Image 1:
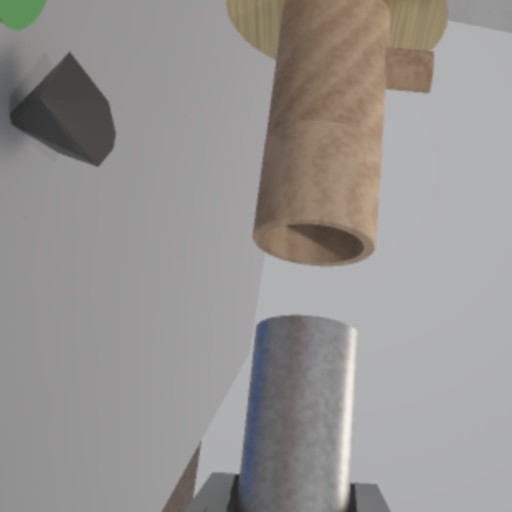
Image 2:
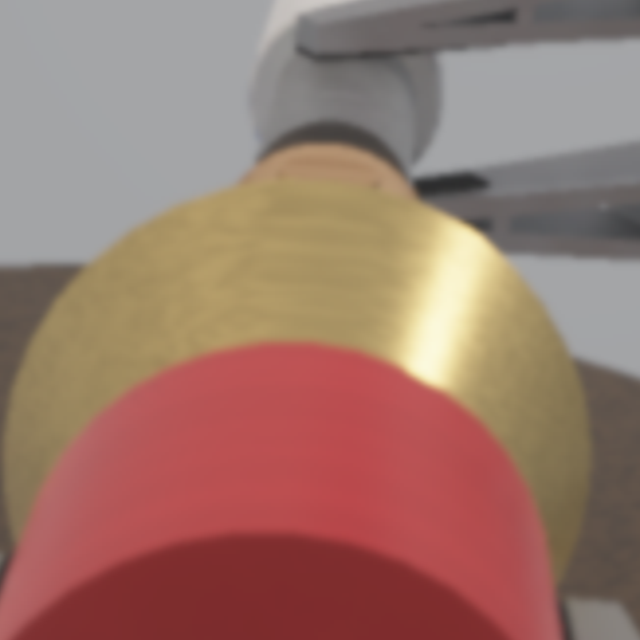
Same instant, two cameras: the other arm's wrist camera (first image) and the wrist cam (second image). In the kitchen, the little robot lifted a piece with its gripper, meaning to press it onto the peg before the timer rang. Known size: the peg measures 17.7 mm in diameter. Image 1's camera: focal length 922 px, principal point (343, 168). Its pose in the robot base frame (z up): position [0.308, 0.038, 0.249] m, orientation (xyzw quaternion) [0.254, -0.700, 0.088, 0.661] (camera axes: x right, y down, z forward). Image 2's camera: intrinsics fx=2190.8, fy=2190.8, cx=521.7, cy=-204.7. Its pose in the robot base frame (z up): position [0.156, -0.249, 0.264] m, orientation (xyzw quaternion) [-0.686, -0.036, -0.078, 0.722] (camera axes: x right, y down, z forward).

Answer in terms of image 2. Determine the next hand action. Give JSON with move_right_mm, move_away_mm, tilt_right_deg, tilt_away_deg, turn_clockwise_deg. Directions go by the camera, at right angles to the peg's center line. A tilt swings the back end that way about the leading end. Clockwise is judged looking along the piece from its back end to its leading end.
{"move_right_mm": -0.1, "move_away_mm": -0.1, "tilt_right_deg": -1, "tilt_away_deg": 1, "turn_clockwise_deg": 0}
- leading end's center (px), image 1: (313, 244)
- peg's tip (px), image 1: (307, 332)
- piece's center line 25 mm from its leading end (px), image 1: (325, 123)
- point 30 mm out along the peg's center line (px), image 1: (320, 177)
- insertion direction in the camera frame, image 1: [-0.06, 0.88, -0.47]
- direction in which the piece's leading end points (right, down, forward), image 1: [-0.08, 0.89, -0.45]
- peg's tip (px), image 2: (328, 199)
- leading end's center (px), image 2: (321, 251)
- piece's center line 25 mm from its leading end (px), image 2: (311, 342)
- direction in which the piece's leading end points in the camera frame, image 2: [-0.06, -0.12, 0.99]
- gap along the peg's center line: 16.4 mm
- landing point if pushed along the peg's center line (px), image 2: (329, 200)
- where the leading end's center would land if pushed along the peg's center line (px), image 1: (306, 332)
